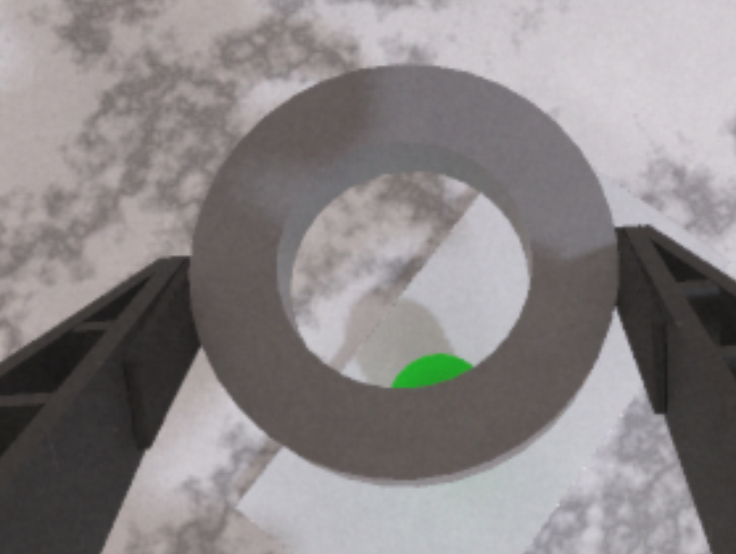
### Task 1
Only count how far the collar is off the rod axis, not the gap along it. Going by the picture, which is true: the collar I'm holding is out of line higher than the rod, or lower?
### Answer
higher
